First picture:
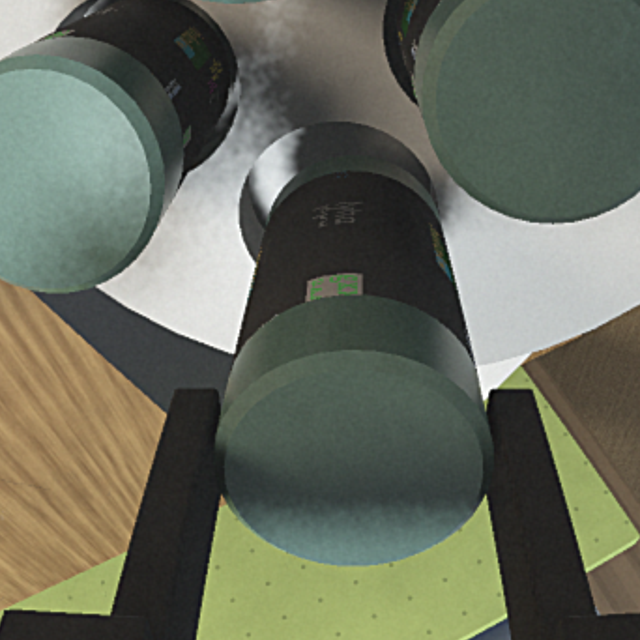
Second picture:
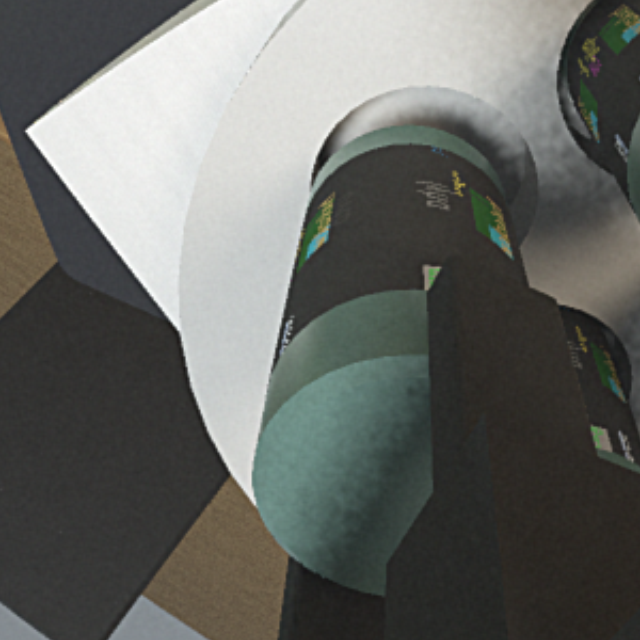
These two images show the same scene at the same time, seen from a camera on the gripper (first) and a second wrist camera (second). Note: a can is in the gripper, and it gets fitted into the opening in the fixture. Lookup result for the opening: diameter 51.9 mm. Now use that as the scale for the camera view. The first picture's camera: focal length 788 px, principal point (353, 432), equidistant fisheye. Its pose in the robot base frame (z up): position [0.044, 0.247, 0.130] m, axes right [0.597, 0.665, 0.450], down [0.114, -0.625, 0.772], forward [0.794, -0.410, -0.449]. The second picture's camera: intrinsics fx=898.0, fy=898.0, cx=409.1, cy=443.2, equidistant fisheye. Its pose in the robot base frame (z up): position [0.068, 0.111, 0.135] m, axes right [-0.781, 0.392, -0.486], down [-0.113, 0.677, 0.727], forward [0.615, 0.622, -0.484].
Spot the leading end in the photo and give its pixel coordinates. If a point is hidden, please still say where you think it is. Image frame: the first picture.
(353, 235)
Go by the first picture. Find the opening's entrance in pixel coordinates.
(338, 217)
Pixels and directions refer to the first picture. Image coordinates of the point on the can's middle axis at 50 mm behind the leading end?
(353, 336)
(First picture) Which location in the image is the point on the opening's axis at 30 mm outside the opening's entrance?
(335, 267)
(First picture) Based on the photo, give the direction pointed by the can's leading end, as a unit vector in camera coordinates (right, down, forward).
[0.00, -0.61, 0.79]
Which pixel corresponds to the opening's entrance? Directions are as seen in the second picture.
(424, 195)
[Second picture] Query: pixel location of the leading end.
(407, 216)
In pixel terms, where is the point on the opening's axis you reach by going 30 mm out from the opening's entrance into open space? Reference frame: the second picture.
(428, 253)
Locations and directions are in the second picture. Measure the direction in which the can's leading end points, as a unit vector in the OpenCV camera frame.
[-0.01, -0.62, 0.78]
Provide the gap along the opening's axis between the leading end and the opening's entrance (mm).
6.0 mm
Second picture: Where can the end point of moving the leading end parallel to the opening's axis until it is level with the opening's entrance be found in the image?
(407, 205)
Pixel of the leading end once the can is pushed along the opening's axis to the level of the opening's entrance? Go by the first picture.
(353, 226)
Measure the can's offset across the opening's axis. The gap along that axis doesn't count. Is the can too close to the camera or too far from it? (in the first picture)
Too far
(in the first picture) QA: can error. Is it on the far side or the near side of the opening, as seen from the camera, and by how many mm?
Far side, 2.4 mm
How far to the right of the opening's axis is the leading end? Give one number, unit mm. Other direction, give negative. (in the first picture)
+4.0
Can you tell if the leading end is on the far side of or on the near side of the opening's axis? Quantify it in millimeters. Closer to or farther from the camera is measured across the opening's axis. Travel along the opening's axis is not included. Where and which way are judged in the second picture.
Far side, 2.4 mm
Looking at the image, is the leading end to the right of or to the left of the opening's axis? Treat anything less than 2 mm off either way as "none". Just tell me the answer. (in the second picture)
Left
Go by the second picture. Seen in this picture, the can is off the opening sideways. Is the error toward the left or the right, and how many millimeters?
Toward the left, 4.0 mm
